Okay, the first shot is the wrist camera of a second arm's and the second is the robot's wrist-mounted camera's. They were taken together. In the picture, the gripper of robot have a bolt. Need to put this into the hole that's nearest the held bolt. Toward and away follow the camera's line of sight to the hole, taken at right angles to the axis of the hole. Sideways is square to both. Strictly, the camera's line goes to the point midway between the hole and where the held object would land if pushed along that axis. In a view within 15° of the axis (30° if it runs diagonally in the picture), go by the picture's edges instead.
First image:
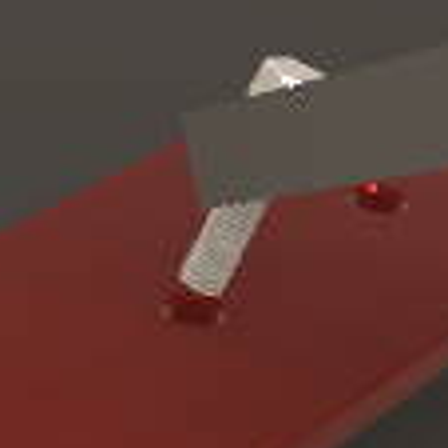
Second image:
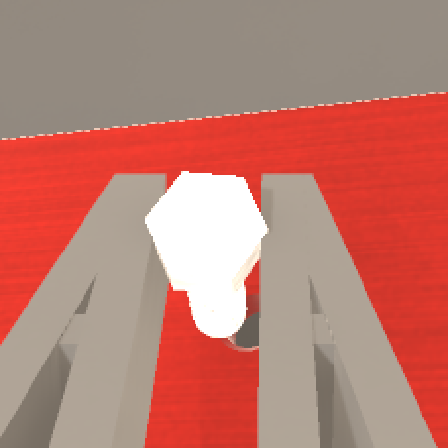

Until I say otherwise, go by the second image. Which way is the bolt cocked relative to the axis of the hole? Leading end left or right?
left
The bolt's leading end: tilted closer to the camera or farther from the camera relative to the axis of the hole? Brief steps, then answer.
Leading end at (219, 311)
20 mm back along its center line: (209, 242)
If it were straight, that would be at (139, 192)
The difference has a component of 69.4 px closer to the camera
At about 10.04 px/mm, that's 69.4 / 10.04 = 6.9 mm
Its top leans asin(6.9 / 20) = 20° that way, so its leading end points farther from the camera
Answer: farther
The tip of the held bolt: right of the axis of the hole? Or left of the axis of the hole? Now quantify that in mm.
left, 2.1 mm
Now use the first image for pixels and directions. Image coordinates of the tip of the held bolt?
(200, 283)
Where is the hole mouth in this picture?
(193, 308)
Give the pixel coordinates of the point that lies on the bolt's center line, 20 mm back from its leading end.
(285, 116)
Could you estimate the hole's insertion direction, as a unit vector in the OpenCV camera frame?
[-0.08, 0.94, 0.32]
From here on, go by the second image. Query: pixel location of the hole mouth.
(249, 317)
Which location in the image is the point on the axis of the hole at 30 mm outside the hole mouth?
(133, 131)
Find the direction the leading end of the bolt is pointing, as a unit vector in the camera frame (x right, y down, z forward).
[0.00, 0.46, 0.89]
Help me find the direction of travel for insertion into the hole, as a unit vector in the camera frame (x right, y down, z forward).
[0.28, 0.63, 0.72]
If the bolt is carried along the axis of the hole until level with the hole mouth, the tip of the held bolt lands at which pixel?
(233, 332)
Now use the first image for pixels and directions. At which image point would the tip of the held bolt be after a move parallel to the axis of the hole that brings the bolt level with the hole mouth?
(196, 319)
